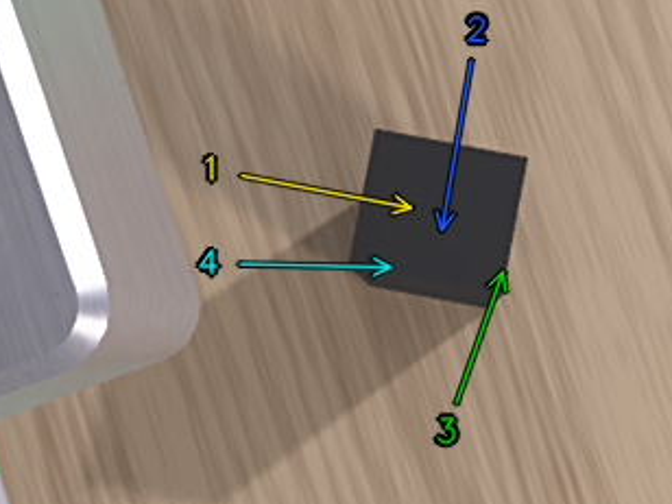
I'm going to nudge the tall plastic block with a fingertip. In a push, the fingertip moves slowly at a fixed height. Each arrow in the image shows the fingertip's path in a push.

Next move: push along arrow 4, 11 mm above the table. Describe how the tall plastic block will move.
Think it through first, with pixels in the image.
The push goes from (239, 264) to (390, 267).
In the image, it goes mostly right.
The center of mass is at (439, 229). Projected to the push's height, it's at (439, 240).
The push's line passes below the center of mass.
Pushing right, below the center of mass, turns it counterclockwise.
Answer: It slides, and turns counterclockwise by about 15° (seen from above).
